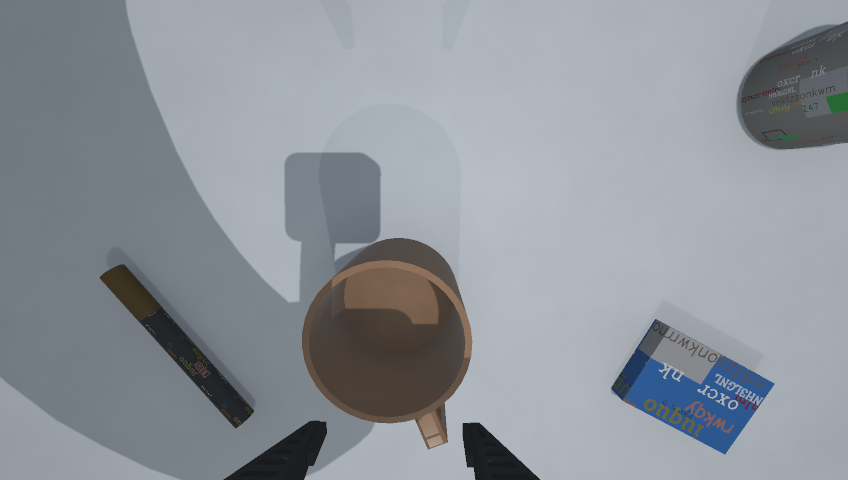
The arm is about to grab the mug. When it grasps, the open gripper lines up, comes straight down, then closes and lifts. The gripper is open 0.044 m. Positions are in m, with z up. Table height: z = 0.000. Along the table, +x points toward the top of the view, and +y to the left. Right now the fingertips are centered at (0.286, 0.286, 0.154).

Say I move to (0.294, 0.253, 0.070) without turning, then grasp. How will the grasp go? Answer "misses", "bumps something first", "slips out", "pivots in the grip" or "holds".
holds

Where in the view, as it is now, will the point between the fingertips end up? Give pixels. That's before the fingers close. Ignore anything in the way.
(468, 318)

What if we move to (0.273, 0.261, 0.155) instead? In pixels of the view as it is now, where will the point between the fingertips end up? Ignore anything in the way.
(472, 467)

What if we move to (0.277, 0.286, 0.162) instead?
(392, 470)

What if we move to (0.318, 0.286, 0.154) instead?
(393, 333)

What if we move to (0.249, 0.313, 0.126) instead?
(334, 470)

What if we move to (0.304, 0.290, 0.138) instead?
(385, 352)

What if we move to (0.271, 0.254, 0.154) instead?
(492, 471)
